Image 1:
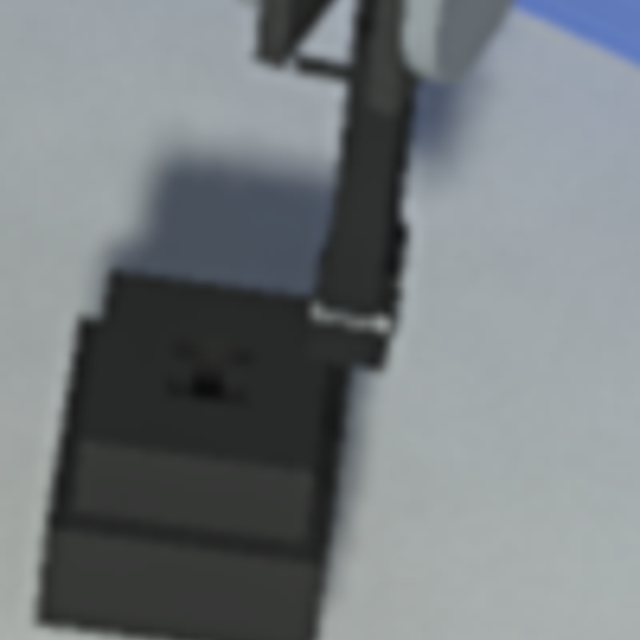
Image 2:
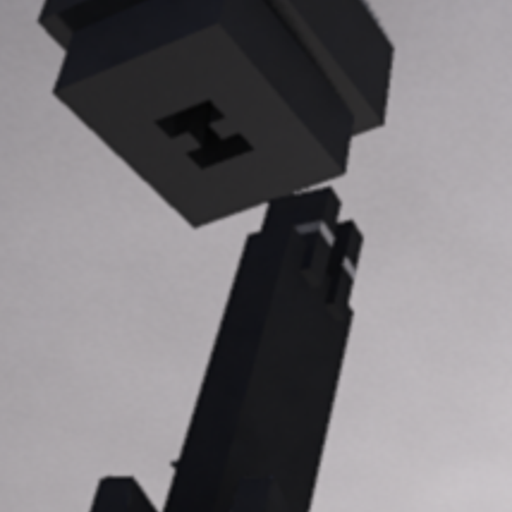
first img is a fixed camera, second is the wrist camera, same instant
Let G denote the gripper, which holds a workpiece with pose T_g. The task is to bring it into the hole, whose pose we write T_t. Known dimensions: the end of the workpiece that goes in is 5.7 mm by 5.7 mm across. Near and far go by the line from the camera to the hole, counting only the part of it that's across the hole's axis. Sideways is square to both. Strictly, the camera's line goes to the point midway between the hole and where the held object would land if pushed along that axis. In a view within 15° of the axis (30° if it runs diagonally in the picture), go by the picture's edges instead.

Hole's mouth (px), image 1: [209, 369]
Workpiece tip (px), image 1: [353, 340]
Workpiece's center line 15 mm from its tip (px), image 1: [370, 188]
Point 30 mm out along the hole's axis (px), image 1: [244, 90]
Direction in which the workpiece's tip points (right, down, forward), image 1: [-0.06, 0.79, 0.61]
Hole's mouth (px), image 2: [205, 135]
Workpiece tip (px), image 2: [317, 216]
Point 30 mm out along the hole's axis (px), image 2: [138, 412]
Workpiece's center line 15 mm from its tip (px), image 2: [283, 349]
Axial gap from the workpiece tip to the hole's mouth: 1.00 cm
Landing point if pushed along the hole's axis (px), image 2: [331, 134]
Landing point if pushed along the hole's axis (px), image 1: [340, 430]
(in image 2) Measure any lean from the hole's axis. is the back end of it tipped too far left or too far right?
left
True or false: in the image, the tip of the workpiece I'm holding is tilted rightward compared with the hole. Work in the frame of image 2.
True
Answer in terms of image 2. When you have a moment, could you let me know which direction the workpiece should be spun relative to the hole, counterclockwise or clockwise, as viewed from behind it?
Counterclockwise
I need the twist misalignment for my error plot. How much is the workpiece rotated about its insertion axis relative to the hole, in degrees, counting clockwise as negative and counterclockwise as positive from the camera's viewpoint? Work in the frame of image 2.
-6.4°
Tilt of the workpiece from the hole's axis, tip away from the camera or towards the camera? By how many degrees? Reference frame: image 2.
2.1° away
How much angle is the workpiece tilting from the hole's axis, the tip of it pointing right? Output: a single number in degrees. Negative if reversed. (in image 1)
1.1
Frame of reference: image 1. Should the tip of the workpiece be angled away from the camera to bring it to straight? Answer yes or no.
yes
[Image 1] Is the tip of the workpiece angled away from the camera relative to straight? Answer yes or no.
no
